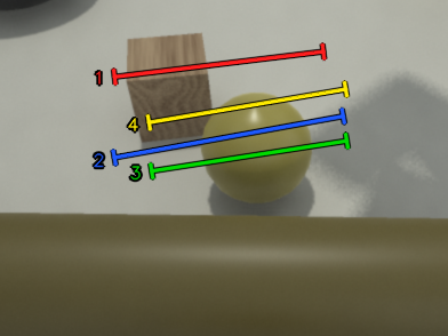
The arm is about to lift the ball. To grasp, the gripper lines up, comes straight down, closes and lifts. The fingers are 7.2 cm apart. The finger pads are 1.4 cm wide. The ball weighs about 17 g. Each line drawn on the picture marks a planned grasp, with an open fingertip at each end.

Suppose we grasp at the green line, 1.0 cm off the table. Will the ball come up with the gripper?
Yes
